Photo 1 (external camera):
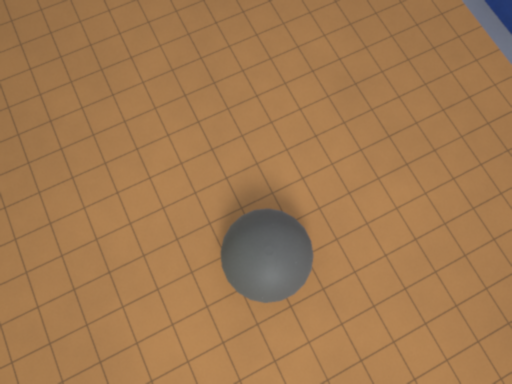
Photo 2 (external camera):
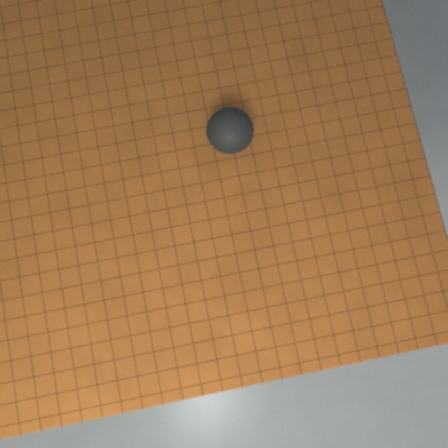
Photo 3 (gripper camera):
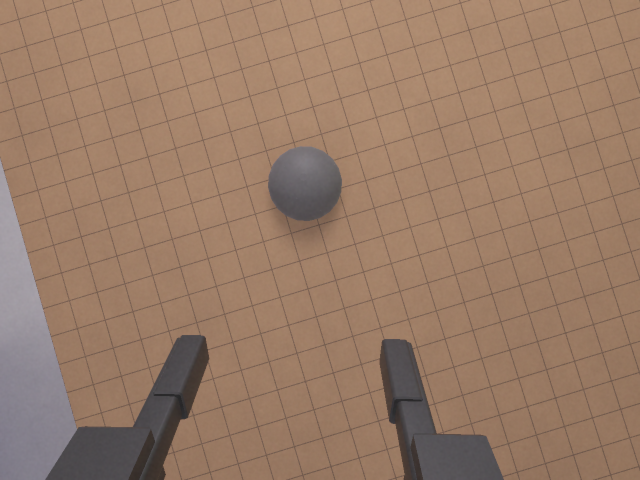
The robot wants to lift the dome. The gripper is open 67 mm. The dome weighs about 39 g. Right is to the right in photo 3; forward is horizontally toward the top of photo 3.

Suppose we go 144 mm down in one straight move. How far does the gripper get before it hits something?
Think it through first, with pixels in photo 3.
Path of the gripper's tip: [294, 349] to [307, 298]
Height above the table: 170 mm to 26 mm
Nothing is in the way.
Answer: All the way
